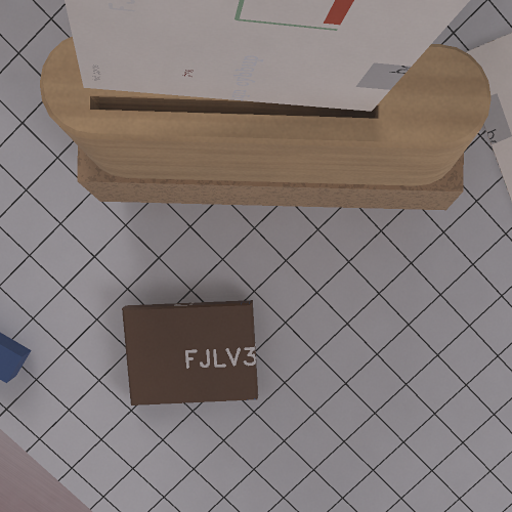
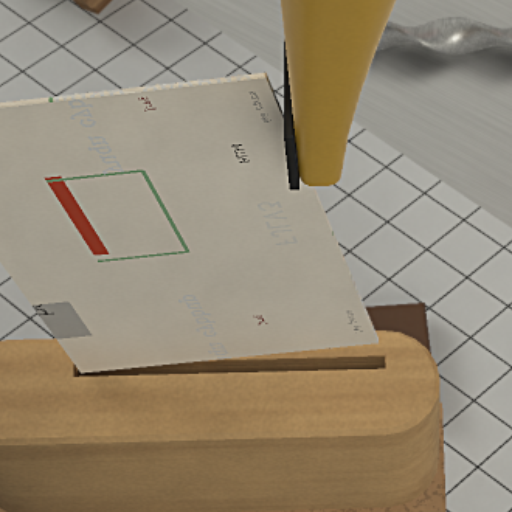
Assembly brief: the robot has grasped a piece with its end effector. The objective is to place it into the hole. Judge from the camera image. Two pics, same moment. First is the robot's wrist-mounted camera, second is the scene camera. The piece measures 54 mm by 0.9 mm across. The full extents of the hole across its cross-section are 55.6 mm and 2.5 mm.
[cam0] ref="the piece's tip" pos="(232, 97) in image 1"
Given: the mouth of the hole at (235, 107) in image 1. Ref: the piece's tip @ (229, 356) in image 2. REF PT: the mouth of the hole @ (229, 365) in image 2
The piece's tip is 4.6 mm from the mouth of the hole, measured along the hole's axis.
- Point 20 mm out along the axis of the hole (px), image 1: (227, 72)
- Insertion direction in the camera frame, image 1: [-0.06, 0.01, 1.00]
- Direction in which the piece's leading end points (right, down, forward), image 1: [-0.22, 0.00, 0.98]
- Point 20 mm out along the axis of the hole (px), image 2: (220, 315)
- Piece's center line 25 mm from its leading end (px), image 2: (192, 292)
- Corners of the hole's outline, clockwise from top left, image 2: (74, 363), (385, 355), (385, 368), (73, 376)
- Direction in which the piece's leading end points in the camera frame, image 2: [0.14, 0.44, 0.89]
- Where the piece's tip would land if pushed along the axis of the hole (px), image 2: (231, 367)
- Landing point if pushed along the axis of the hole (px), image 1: (234, 105)
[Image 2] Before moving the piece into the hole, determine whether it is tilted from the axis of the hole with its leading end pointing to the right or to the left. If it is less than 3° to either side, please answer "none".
Right
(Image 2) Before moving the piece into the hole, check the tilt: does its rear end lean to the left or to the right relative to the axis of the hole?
Left
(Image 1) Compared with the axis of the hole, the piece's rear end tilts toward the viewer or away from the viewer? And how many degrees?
3° toward
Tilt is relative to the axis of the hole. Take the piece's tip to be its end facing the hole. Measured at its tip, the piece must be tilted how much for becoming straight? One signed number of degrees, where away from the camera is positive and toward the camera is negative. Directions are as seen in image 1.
-3°
